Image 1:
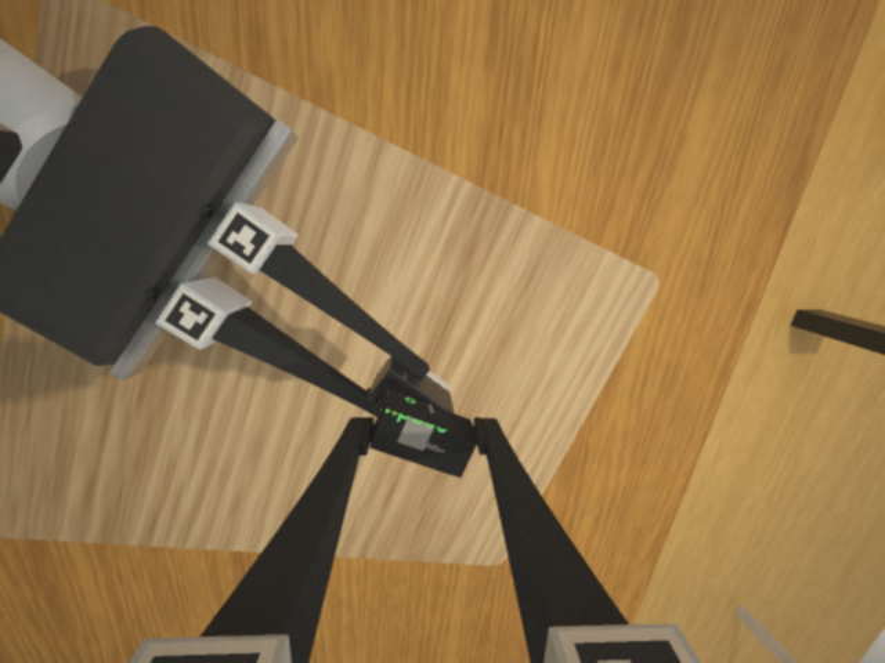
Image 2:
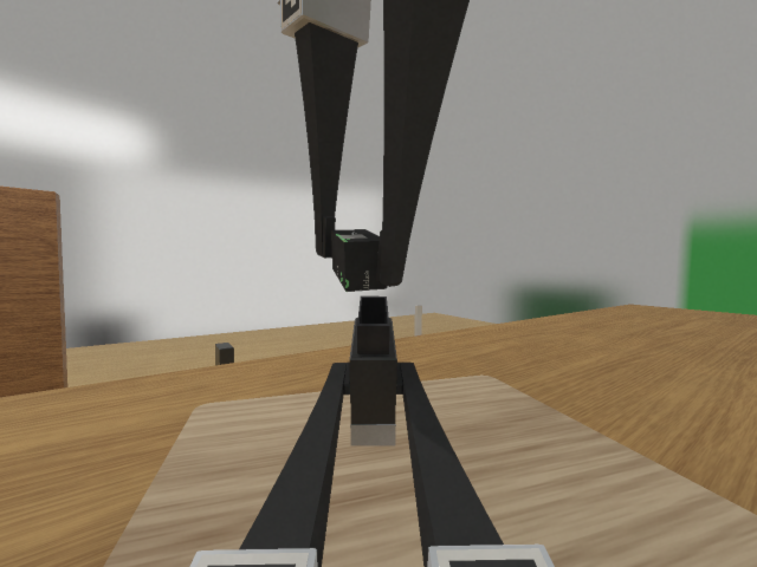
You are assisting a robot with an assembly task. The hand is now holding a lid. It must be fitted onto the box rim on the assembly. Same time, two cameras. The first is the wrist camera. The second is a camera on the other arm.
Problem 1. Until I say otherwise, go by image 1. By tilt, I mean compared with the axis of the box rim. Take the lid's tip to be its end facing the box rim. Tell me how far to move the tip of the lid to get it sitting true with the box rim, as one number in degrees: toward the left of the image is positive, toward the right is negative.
-2°

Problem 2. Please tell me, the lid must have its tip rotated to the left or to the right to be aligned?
To the right.

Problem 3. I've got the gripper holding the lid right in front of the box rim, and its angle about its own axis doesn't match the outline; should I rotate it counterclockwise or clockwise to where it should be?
Rotate it 15° clockwise.

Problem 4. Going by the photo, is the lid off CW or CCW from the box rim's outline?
It's off 15° CCW.

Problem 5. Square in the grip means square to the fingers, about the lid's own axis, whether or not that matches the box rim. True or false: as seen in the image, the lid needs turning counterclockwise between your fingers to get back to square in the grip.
True

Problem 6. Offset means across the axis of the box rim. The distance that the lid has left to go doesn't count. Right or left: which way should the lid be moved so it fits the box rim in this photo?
left

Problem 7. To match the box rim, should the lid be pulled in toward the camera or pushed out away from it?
Pushed out

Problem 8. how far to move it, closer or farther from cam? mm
farther, 3.9 mm
